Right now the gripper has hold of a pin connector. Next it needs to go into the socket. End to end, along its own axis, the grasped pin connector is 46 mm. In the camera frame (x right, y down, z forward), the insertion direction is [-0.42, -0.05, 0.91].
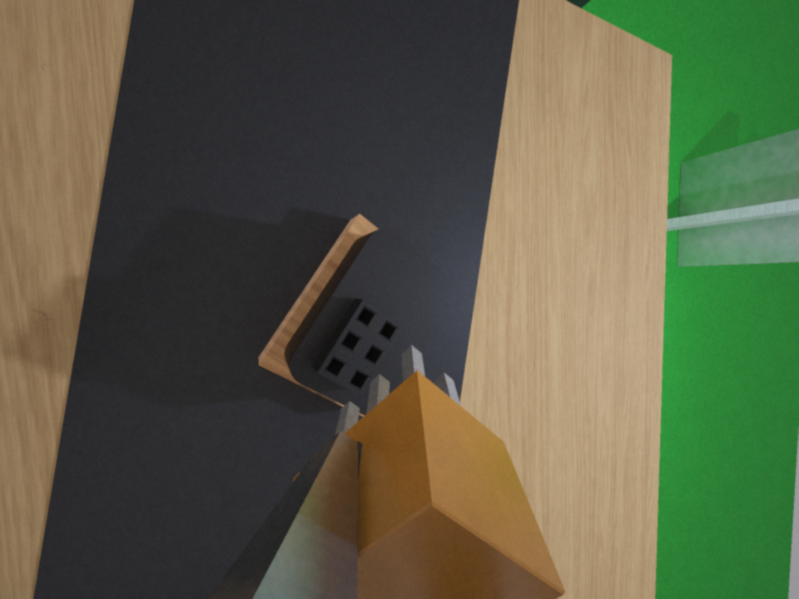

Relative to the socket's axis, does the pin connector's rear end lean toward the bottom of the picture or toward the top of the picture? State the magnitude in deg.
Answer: down, 19°
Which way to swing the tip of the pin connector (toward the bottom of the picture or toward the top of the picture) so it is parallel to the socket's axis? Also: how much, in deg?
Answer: down, 19°
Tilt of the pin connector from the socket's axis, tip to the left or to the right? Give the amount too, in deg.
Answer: right, 23°
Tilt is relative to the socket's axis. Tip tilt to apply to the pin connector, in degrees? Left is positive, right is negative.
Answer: +23°
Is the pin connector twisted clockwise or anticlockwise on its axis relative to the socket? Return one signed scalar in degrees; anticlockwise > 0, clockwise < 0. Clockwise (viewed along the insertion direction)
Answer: -6
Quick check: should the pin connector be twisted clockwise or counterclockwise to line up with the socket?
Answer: counterclockwise
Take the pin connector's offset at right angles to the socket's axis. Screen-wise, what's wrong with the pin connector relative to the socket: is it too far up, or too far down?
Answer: It's too far down on the screen.
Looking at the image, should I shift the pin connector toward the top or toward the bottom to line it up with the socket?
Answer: Shift it toward the top of the image.
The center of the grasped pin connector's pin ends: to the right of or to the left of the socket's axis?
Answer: left
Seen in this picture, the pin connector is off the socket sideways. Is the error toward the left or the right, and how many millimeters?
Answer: Toward the left, 6.6 mm
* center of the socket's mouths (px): (363, 348)
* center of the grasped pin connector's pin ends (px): (396, 394)
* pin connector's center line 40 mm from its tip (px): (397, 566)
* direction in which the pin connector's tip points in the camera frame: [-0.01, -0.37, 0.93]
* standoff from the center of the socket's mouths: 48.0 mm
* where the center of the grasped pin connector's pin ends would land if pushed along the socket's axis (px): (347, 357)
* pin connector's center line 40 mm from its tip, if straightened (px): (503, 478)
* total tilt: 30°
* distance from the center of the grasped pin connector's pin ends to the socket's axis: 7.2 mm
